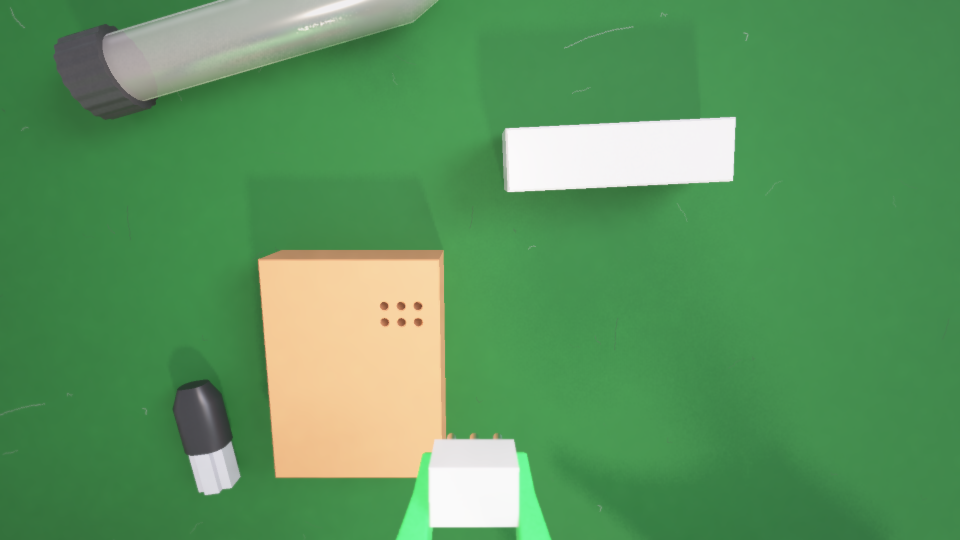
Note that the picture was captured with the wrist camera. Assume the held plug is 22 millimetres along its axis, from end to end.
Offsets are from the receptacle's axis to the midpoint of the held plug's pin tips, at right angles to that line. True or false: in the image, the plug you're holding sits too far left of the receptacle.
False

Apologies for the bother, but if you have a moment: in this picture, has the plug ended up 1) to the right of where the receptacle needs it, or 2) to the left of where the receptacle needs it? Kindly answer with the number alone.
1

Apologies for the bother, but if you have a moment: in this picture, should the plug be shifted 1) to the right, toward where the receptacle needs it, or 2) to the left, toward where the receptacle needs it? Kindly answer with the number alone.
2

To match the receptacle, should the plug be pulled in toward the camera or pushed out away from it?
Pulled in

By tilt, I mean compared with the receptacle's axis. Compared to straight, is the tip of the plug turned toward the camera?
No

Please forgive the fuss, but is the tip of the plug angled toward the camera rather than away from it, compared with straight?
No

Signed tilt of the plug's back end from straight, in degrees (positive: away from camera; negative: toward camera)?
-6°
